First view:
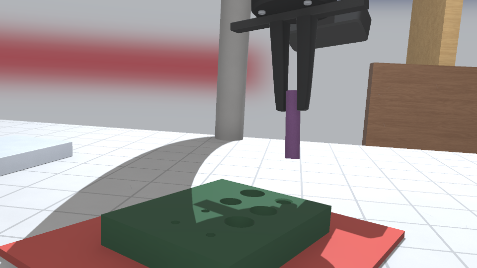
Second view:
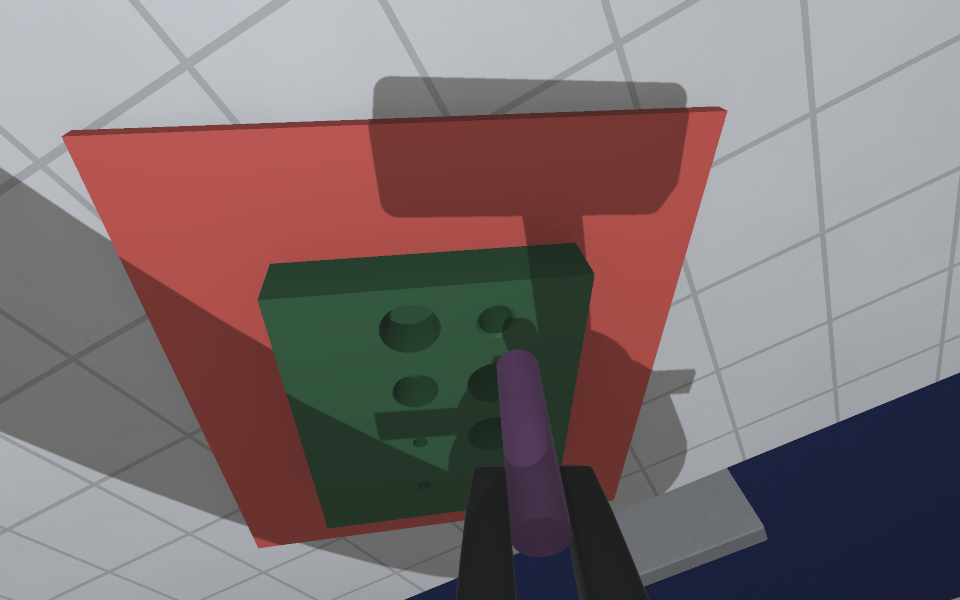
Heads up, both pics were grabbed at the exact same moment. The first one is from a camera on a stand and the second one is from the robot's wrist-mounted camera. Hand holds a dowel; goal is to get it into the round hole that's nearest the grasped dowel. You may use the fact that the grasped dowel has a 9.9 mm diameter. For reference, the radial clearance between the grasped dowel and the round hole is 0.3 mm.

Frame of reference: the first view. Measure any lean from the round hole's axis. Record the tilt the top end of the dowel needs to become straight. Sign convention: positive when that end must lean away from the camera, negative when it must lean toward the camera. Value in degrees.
-10°
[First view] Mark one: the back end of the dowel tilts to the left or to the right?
left
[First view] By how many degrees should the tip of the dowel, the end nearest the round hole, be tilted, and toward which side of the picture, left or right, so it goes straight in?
3° to the left
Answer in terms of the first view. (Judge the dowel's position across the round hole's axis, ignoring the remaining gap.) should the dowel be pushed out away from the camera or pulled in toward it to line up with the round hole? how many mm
pulled in toward the camera, 7.8 mm
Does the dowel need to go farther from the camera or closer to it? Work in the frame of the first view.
Closer to the camera, by 7.8 mm.
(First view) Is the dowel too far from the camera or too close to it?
Too far from the camera, by 7.8 mm.
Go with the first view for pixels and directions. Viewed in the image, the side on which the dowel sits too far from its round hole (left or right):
Right
